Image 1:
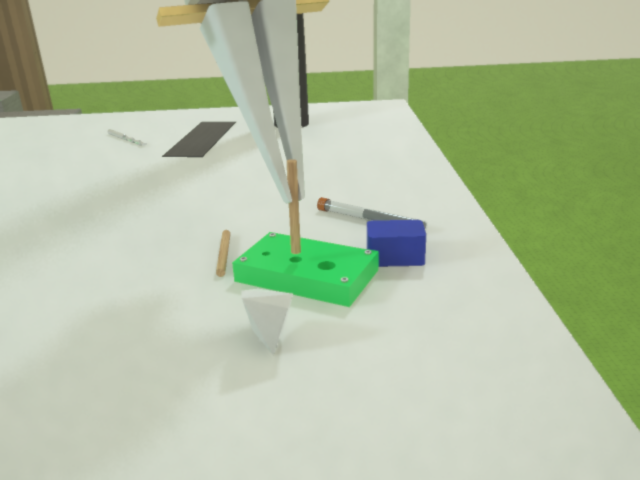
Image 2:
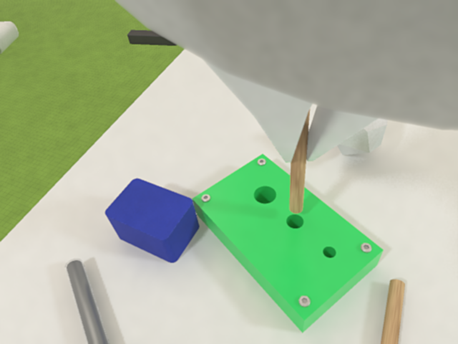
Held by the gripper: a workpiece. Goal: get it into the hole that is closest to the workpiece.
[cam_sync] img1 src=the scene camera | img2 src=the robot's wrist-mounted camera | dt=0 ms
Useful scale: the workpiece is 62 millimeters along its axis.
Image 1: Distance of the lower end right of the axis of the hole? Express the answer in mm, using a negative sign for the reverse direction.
0.6

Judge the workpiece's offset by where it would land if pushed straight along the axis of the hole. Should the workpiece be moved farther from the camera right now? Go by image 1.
Yes

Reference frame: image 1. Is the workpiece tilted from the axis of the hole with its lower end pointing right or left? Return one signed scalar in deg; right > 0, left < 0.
-1
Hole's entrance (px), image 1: (295, 259)
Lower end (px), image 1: (296, 251)
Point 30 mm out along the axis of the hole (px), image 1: (293, 218)
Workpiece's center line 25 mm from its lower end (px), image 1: (294, 216)
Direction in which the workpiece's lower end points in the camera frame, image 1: [0.03, 0.90, 0.45]
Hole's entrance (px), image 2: (294, 221)
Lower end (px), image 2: (296, 208)
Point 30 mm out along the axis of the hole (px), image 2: (297, 182)
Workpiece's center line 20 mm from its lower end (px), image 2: (297, 181)
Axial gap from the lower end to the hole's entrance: 7.2 mm
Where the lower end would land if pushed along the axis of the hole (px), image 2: (295, 216)
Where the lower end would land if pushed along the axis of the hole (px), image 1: (296, 261)
